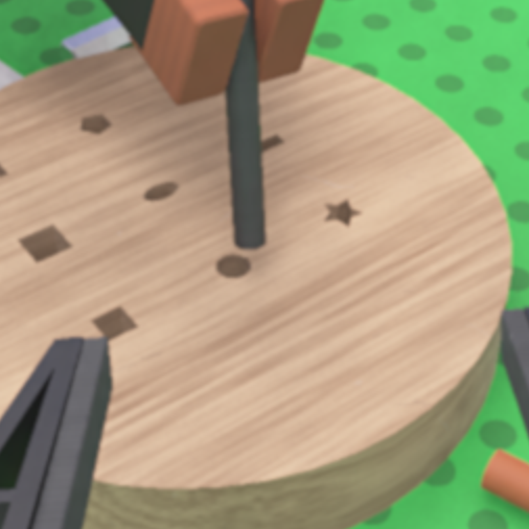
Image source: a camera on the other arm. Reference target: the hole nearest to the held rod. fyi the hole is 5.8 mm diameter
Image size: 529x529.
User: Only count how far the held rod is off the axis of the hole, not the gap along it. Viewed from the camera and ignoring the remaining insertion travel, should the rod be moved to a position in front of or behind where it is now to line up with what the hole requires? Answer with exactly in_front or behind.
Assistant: behind
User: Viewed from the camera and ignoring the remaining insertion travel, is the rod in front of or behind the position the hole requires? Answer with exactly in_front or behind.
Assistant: in_front
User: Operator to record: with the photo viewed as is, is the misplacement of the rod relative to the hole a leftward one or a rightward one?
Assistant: Rightward
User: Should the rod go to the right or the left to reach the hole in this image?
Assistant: The left
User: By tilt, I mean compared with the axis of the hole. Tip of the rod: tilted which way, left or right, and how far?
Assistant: 3° to the right
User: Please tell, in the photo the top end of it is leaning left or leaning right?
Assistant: left
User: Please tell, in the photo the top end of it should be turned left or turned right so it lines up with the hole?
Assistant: right
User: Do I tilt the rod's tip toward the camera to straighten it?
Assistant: No.
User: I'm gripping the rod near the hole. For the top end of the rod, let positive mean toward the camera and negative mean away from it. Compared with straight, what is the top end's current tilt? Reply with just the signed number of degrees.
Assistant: -17
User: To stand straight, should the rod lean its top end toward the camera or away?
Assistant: toward
